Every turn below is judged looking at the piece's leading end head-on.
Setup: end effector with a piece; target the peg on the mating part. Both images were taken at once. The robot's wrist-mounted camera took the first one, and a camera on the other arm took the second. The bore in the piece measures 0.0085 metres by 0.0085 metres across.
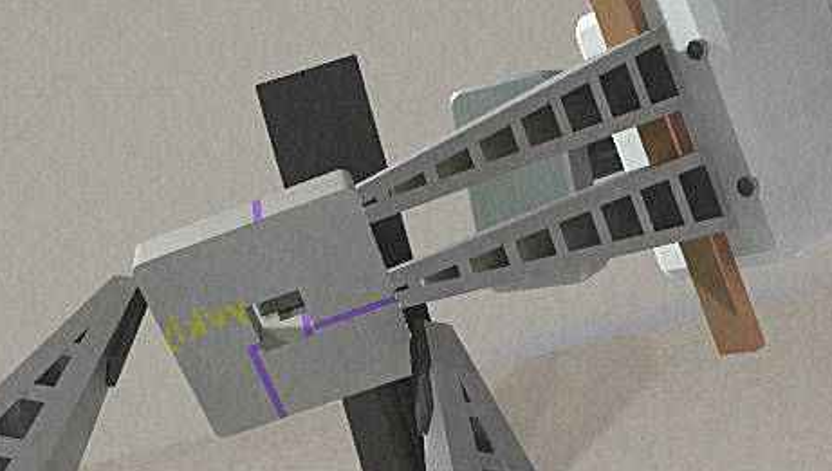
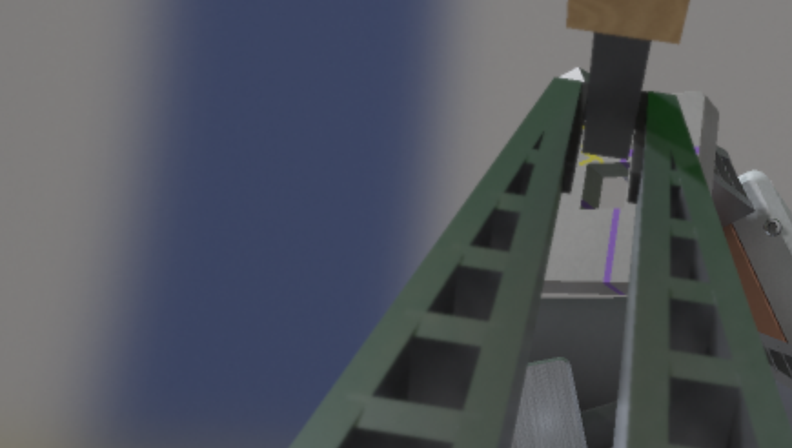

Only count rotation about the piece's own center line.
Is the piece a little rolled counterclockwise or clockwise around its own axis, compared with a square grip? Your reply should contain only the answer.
clockwise
